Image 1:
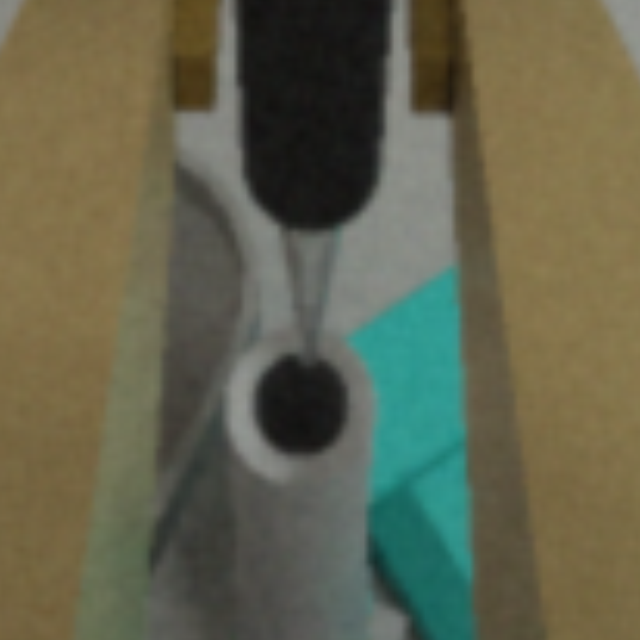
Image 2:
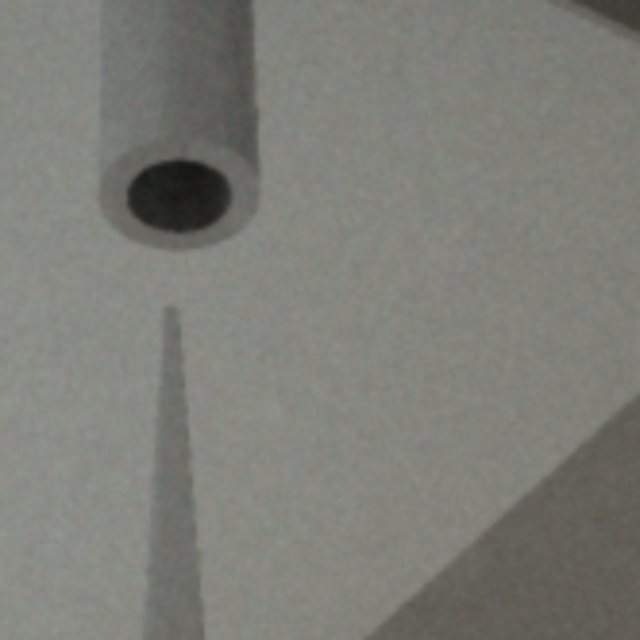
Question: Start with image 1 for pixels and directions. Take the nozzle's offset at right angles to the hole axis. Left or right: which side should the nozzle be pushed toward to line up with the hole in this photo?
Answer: left
